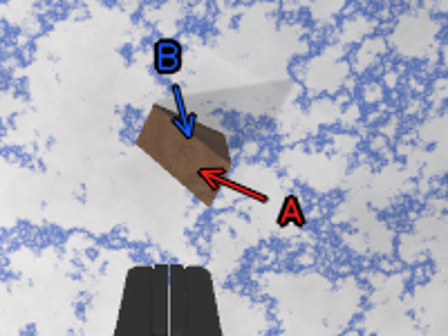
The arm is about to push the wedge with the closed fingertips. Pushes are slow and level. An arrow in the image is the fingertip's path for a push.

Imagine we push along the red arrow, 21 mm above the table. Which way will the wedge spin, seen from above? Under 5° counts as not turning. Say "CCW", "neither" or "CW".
CW
